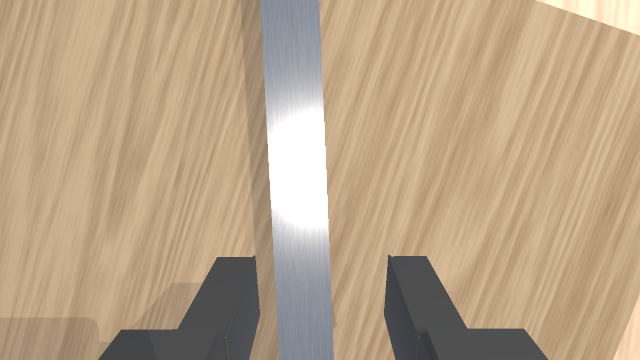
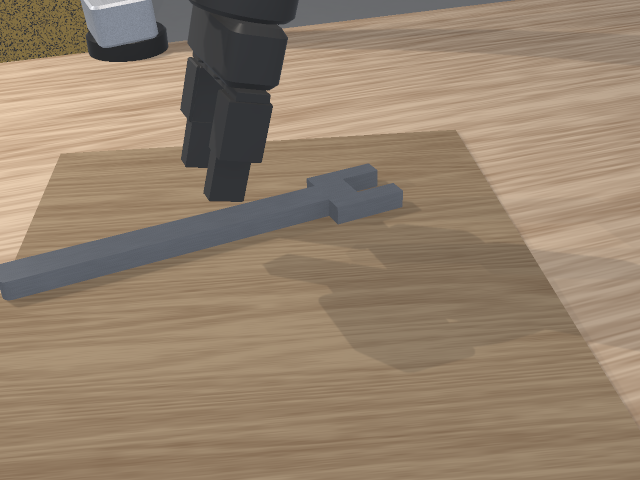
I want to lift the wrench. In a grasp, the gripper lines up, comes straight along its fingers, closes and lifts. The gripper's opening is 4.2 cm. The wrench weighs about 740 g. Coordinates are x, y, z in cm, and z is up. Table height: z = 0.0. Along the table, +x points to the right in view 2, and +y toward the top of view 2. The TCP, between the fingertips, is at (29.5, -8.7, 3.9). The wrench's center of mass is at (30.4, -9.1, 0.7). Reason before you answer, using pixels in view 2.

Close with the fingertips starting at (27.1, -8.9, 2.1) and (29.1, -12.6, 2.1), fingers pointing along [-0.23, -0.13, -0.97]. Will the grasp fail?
Open fingertips: (177, 205) and (200, 233)
Their height above the table: 2.1 cm
Way in: clear.
Between the pads: nothing. They close 0.5 cm short of it.
Answer: Yes
